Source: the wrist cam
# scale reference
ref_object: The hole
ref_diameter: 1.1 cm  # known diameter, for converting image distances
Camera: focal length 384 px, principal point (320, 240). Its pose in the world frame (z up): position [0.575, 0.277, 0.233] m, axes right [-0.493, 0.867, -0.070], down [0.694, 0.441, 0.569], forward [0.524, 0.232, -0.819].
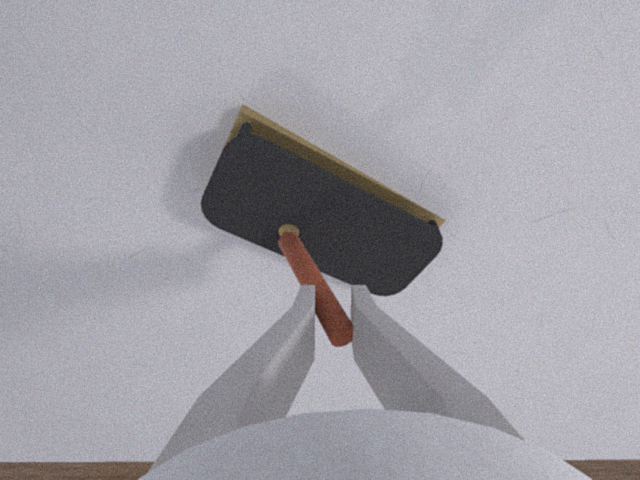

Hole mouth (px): (288, 233)
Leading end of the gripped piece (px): (284, 234)
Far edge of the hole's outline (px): (287, 242)
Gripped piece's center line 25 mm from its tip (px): (301, 262)
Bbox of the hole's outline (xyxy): [278, 225, 299, 242]
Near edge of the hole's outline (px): (289, 225)
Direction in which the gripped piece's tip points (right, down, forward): [-0.37, -0.52, 0.77]
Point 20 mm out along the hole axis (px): (285, 258)
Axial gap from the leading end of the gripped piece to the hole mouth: 1 mm
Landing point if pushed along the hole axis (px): (285, 233)
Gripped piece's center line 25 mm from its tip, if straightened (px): (280, 266)
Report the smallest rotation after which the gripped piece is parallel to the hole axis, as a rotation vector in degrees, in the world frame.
[18, 13, -1]
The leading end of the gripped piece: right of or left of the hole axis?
Left
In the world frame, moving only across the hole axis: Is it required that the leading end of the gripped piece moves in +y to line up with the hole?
Yes
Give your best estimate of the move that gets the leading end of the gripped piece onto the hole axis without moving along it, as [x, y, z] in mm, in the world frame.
[-0.9, 1.7, -0.1]
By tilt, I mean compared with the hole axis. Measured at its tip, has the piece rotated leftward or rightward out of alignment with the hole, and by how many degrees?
Leftward, 21°
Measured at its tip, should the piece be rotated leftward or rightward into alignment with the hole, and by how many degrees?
Rightward, 21°
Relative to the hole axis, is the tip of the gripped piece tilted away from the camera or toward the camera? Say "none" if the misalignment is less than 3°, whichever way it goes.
Away
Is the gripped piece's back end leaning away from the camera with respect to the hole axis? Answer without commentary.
No
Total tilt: 22°
